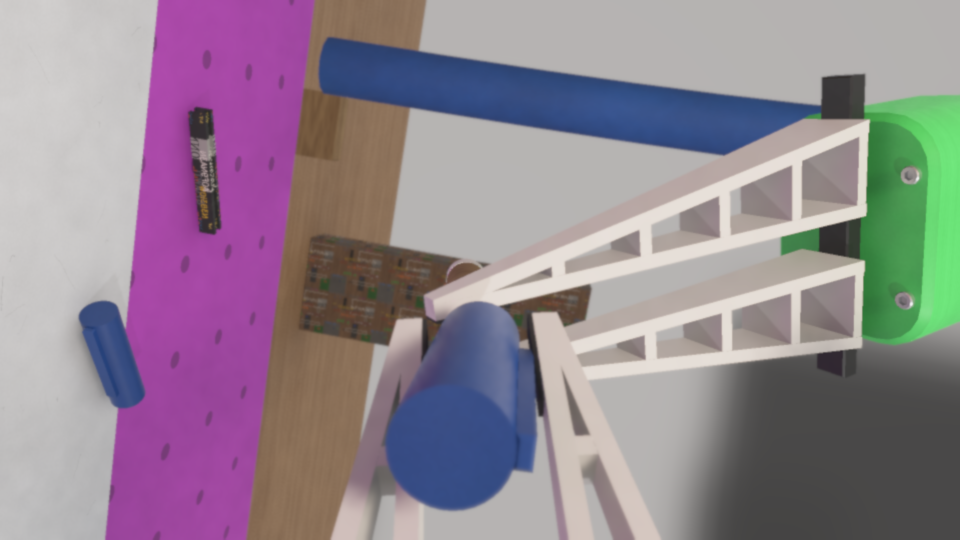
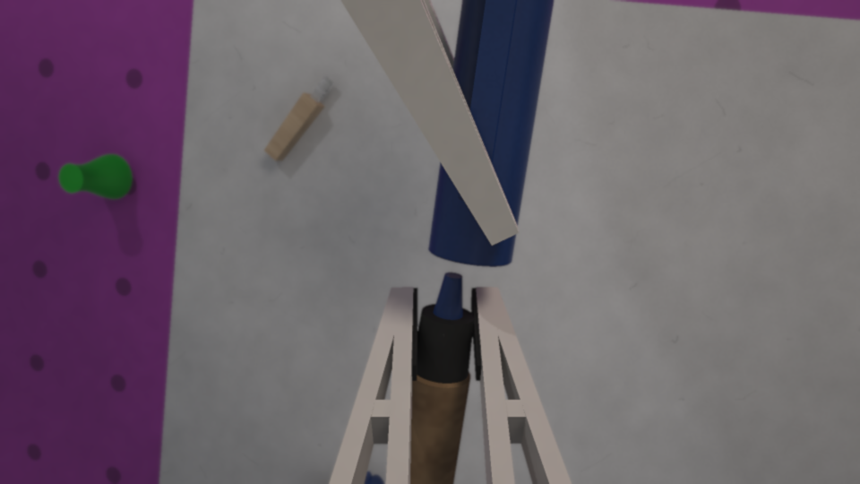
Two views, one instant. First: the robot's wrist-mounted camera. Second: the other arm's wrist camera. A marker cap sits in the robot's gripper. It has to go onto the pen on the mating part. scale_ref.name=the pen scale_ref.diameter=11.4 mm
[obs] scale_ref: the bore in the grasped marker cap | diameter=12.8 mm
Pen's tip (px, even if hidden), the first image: (471,347)
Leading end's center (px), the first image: (479,340)
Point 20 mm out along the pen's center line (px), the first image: (473,374)
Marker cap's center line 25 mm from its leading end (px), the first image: (469,376)
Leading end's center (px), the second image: (469,256)
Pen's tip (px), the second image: (453,275)
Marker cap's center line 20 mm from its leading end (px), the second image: (486,147)
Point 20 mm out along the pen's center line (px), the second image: (468,170)
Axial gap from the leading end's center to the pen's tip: 4.6 mm
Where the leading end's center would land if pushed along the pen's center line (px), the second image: (466,279)
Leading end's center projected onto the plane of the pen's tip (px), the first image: (478,335)
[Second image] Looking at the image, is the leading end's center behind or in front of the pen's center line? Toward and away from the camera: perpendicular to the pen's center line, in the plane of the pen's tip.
In front
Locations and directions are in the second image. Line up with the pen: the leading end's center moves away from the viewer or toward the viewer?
Away
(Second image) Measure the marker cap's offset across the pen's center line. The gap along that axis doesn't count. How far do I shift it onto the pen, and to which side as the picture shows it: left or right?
2.5 mm to the left
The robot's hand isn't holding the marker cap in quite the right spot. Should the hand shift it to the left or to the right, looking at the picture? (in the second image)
It should shift it to the left.
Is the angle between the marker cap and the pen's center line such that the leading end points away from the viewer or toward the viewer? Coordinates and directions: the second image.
Toward
